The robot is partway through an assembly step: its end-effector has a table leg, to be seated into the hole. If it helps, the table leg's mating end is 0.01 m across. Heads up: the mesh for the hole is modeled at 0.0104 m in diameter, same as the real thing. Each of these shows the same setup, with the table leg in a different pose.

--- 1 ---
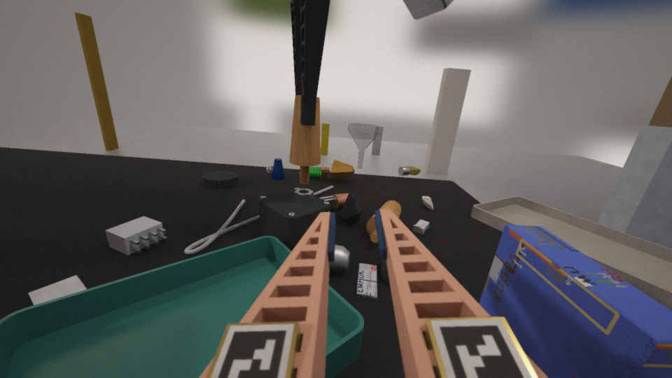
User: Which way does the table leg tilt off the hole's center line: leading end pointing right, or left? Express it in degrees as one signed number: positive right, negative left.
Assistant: 0.0
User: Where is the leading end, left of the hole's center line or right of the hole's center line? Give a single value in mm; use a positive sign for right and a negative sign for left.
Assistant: 0.0
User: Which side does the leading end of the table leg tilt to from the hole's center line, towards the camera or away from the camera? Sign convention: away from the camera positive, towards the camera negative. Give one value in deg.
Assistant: 0.0

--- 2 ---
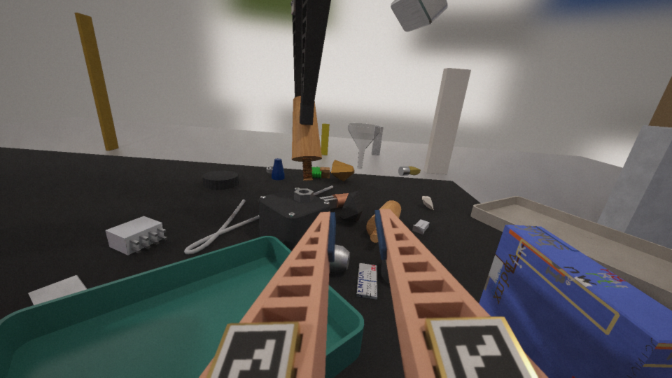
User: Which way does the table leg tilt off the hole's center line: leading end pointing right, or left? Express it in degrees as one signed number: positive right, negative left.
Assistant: 5.2
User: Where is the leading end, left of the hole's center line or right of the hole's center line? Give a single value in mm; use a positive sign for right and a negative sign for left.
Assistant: 3.6
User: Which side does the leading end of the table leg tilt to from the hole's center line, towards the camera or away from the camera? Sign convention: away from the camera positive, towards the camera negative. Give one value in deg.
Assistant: -25.0

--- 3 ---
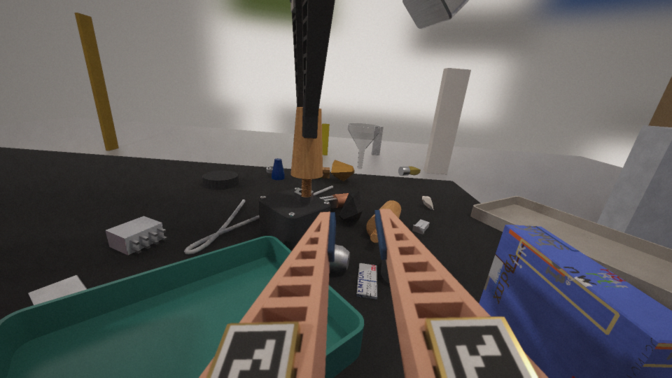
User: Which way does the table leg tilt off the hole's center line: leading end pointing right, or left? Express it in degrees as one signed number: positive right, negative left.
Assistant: 0.4
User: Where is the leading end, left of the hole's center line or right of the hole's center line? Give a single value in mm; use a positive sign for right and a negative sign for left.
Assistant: 2.4
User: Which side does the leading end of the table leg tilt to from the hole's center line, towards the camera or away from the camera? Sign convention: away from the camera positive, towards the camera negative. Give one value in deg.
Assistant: -2.3

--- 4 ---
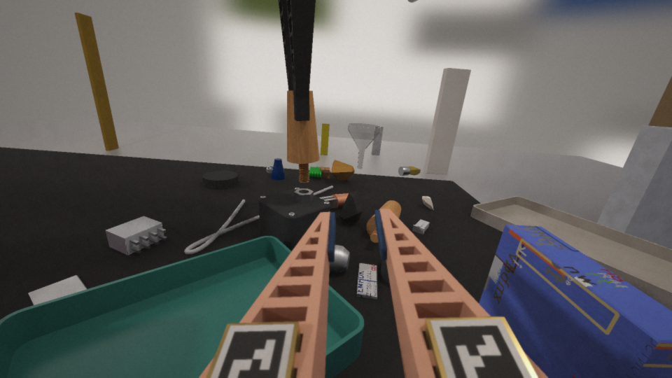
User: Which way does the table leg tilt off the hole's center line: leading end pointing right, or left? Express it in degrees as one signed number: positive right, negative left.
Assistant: 4.7
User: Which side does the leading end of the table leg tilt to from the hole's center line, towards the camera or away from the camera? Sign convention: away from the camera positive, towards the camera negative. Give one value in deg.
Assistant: -0.6

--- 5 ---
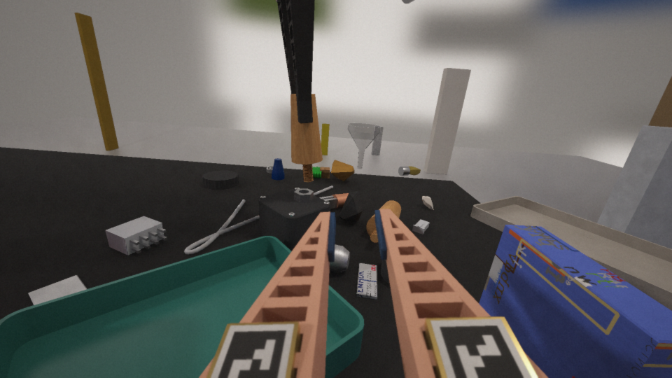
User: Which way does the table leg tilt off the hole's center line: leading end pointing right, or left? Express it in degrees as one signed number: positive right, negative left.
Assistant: 5.7
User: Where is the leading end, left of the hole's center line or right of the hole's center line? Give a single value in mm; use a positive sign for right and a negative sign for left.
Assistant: 4.0
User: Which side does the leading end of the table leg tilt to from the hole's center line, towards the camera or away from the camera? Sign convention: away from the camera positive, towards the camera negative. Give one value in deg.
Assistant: 0.6
